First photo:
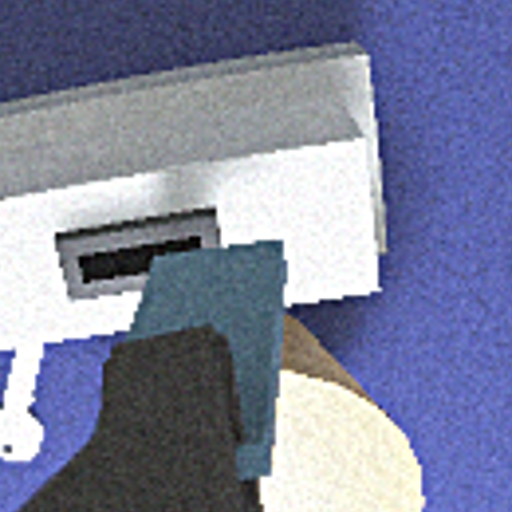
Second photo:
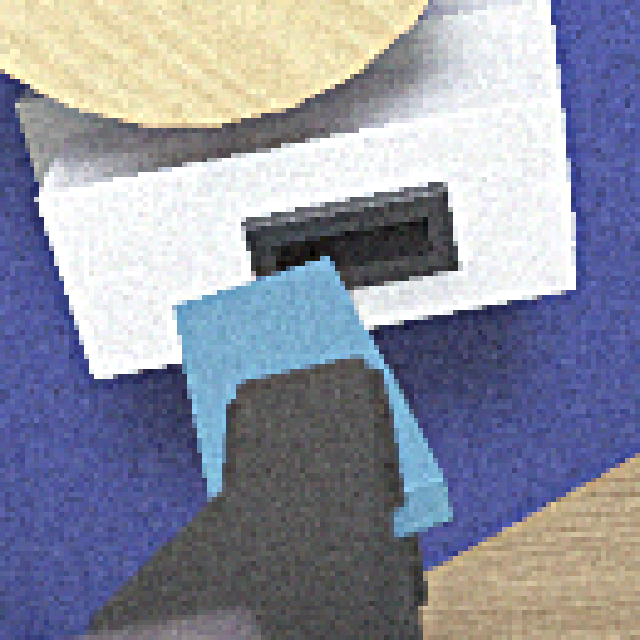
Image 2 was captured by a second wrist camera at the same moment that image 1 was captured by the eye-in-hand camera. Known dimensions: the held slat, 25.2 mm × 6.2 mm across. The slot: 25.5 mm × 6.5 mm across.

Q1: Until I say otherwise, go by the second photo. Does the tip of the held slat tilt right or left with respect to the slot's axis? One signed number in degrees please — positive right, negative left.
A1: -8
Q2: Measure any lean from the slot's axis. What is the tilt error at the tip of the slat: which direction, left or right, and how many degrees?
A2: Left, 8°
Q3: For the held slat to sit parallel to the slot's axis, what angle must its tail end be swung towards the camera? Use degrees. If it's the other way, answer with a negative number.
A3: -1
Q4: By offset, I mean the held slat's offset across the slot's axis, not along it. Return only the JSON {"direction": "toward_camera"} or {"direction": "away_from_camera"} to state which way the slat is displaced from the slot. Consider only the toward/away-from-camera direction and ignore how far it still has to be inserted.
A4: {"direction": "away_from_camera"}
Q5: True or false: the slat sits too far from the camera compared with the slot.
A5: True
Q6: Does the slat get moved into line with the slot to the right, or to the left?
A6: right
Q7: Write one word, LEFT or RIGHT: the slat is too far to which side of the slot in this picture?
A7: LEFT
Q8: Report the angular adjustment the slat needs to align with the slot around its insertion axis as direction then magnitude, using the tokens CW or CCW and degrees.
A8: CW 3
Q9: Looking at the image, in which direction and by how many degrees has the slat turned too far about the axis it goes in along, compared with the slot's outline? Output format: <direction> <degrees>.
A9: counterclockwise 3
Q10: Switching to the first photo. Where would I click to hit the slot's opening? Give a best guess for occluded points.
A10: (140, 259)
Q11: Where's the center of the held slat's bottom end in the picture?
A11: (220, 260)
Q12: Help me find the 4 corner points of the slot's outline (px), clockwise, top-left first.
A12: (76, 256), (199, 235), (205, 264), (83, 283)
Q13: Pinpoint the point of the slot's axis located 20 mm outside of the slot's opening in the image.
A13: (136, 306)
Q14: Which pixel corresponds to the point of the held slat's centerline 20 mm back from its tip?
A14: (210, 312)
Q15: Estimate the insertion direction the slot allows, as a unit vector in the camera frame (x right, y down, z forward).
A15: [0.03, -0.51, 0.86]
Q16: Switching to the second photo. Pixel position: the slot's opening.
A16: (353, 249)
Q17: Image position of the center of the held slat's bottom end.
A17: (255, 297)
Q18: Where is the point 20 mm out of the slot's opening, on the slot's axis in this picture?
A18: (365, 304)
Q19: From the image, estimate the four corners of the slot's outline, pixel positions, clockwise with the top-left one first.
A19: (271, 246), (427, 217), (433, 253), (279, 282)
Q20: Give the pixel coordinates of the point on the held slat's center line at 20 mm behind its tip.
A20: (276, 355)
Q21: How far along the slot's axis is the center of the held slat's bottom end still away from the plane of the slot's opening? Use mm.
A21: 8.7 mm
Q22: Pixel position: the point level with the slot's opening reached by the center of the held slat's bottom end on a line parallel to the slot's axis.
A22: (255, 274)
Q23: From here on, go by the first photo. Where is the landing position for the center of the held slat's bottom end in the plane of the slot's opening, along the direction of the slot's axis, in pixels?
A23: (219, 242)
